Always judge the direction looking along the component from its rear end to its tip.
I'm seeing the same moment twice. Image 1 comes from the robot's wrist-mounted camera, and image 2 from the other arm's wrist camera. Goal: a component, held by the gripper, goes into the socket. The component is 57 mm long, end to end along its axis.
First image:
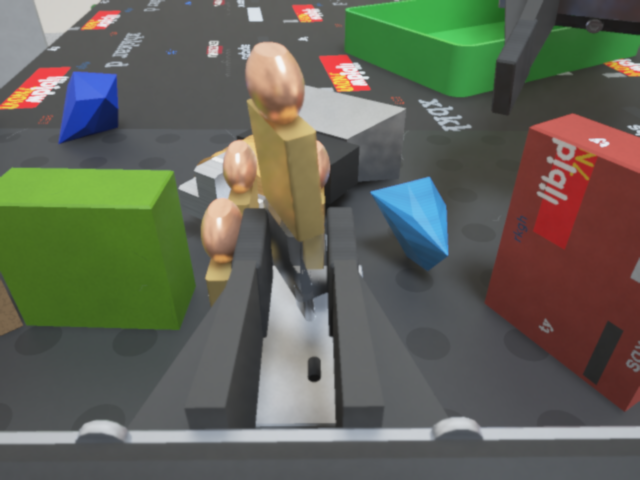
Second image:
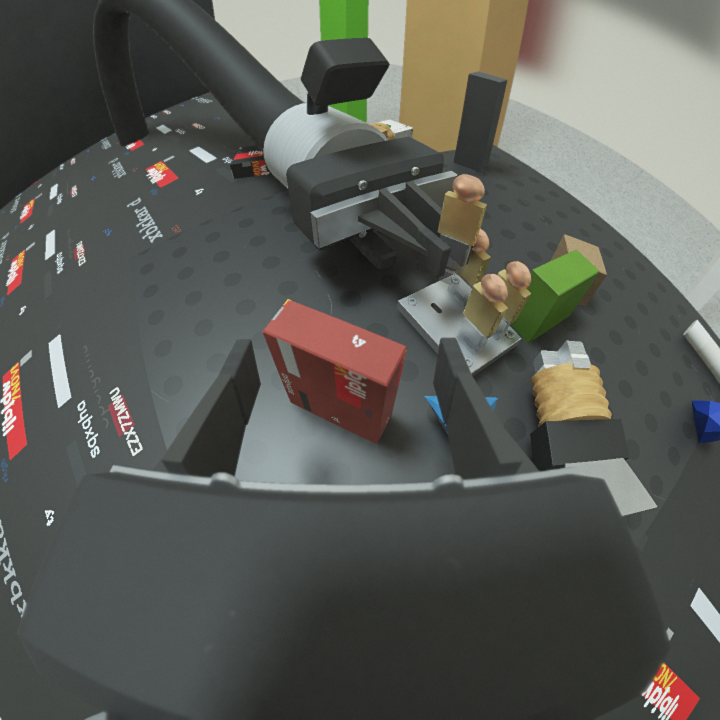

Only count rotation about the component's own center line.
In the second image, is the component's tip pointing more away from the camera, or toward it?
away
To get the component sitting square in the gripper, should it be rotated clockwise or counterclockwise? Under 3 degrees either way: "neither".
clockwise
